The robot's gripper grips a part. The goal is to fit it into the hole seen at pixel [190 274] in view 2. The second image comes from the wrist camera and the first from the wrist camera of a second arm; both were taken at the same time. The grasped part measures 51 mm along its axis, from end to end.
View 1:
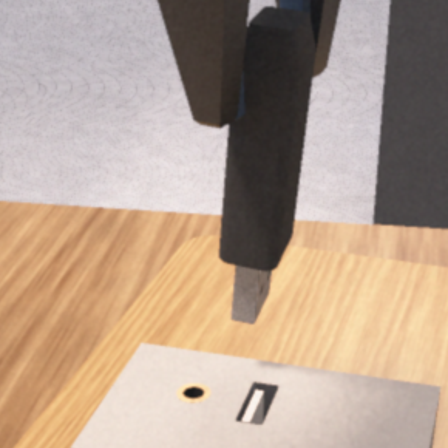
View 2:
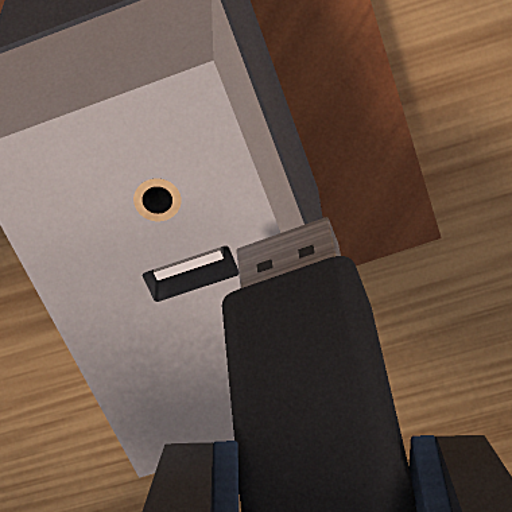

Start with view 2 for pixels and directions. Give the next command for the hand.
Swing the part's back end 5° closer to the camera, pivoting on its tip. Shift the part 1.26 cm left and 0.95 cm farther from the camera. Then slide it straight in.

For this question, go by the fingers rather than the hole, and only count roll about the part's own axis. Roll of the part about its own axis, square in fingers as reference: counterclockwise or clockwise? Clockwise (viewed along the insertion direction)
counterclockwise
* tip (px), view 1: (250, 306)
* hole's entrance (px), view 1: (257, 402)
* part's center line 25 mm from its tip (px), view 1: (263, 179)
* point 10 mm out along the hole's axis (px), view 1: (257, 355)
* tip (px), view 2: (287, 245)
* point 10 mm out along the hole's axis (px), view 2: (190, 314)
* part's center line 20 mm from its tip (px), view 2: (304, 348)
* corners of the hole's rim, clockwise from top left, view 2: (141, 273), (227, 244), (240, 274), (155, 302)
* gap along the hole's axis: 1.03 cm
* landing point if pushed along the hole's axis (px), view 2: (282, 205)
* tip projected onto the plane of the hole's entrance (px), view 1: (250, 354)

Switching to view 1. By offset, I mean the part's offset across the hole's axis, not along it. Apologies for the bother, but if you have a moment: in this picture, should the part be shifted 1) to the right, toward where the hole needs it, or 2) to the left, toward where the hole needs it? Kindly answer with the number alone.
1
